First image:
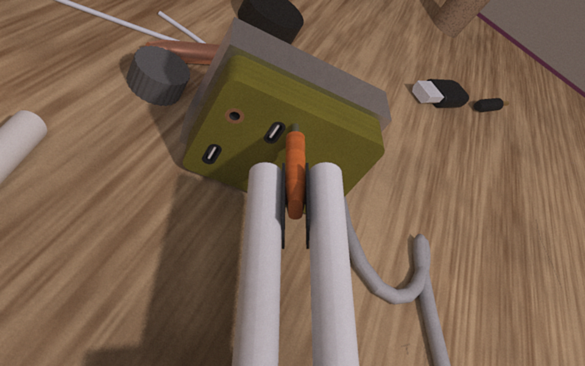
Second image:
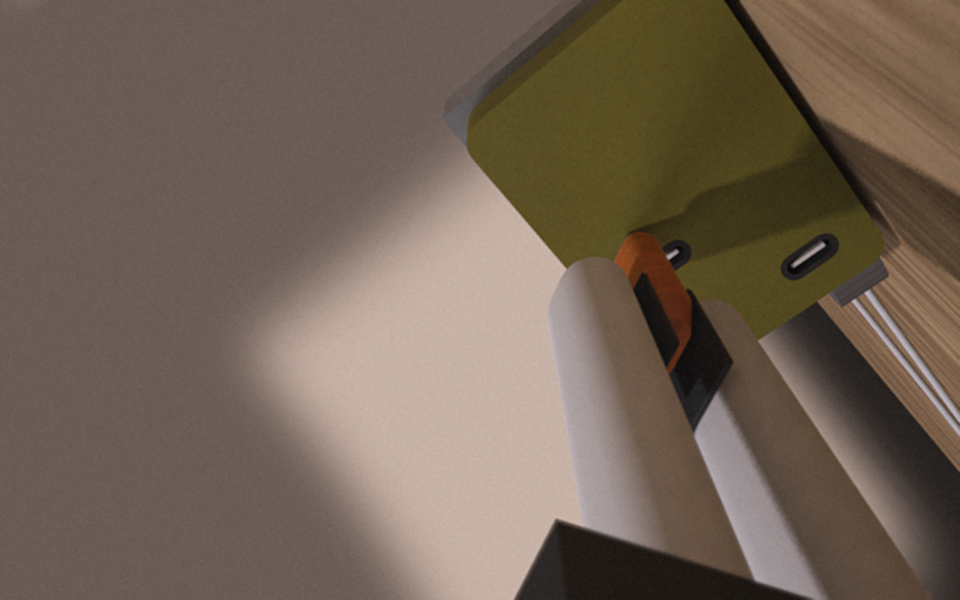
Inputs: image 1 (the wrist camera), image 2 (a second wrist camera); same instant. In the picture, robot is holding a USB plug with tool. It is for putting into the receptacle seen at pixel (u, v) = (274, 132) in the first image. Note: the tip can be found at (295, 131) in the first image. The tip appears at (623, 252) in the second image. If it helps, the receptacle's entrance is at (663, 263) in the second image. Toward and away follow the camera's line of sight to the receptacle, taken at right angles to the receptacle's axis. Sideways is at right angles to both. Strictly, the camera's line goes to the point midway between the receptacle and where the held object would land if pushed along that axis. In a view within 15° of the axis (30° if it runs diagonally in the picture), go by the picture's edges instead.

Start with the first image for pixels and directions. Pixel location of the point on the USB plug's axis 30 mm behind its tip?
(295, 193)
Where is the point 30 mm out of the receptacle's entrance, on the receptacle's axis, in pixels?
(271, 194)
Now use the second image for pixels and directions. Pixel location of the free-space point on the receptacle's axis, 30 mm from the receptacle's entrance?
(704, 339)
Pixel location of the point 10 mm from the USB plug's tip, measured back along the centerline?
(633, 273)
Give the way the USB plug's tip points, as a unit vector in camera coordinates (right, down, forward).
[0.00, -0.41, 0.91]
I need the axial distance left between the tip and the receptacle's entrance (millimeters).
0.2 mm
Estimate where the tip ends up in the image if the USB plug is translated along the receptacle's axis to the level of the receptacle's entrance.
(623, 252)
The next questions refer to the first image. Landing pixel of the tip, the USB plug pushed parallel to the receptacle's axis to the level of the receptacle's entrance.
(295, 131)
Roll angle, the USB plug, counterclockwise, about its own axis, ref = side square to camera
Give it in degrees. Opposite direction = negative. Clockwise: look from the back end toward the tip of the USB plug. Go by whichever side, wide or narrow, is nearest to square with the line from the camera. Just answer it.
0
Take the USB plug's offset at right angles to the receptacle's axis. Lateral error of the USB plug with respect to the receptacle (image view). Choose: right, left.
Right
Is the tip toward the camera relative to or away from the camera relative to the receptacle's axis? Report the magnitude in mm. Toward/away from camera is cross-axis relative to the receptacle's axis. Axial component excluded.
toward, 0.8 mm
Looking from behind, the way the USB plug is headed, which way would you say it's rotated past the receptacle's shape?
Counterclockwise.
